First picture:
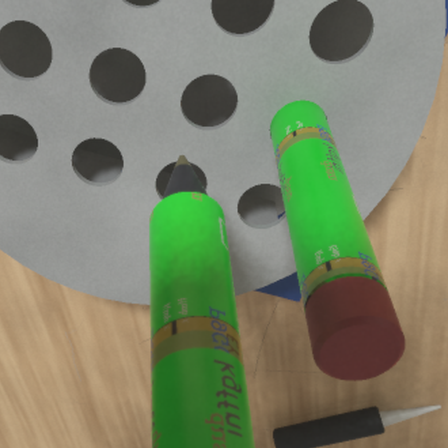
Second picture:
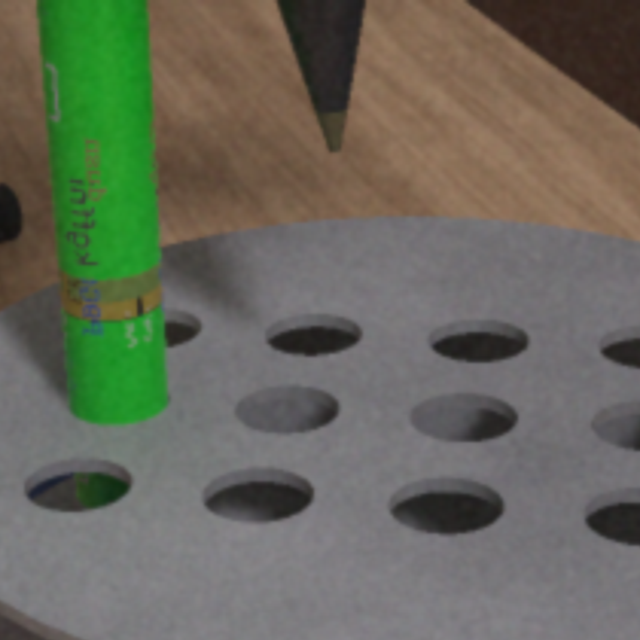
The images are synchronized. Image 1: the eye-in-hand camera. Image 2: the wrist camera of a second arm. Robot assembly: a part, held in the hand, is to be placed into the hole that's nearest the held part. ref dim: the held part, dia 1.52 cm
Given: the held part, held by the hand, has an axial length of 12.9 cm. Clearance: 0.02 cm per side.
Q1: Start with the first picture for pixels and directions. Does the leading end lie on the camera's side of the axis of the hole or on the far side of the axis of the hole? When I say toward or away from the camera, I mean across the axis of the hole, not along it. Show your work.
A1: The first picture: leading end at (182, 157), hole at (209, 103)
The second picture: leading end at (335, 151), hole at (287, 409)
Let g be the gap along the axis, d the offset away from the first picture's camera, and s the offset to the right in the first picture
s ≈ -6.5 mm
In the first picture it looks 11.1 mm out along the axis: 0.37 g + 0.93 d + 0.04 s = 11.1
In the second picture it looks 34.7 mm out along the axis: 0.89 g + 0.45 d - 0.06 s = 34.7
Solving: g = 40.5 mm, d = -3.9 mm
So: camera's side
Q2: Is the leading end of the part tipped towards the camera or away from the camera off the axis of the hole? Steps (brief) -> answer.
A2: If it were straight, the part would be seen about 26° from end-on
It's seen about 34° from end-on
Its tail end leans 34 - 26 = 8° away from the camera, so its leading end points towards the camera
So: towards
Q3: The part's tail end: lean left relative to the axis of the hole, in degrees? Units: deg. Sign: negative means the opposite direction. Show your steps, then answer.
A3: Leading end at (182, 157)
50 mm back along its center line: (194, 326)
If it were straight, that would be at (175, 295)
The difference has a component of 18.6 px right
At about 5.93 px/mm, that's 18.6 / 5.93 = 3.1 mm
Its tail end leans asin(3.1 / 50) = 4° that way, so its leading end points left
So: -4
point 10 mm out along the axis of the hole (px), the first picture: (209, 118)
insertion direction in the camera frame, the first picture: [0.09, -0.65, 0.75]
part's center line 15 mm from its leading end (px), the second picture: (325, 38)
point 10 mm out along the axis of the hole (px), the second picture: (286, 348)
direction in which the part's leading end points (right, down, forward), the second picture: [0.15, 0.88, 0.45]
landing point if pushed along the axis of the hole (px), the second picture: (334, 416)
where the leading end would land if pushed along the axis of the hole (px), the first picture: (185, 89)
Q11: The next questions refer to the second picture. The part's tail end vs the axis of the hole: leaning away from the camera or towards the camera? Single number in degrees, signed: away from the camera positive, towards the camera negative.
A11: 8
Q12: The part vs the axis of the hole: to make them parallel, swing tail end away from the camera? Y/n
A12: no
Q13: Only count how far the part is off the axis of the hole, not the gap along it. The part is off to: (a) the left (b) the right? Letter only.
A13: b
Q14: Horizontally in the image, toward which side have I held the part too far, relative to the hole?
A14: The right.
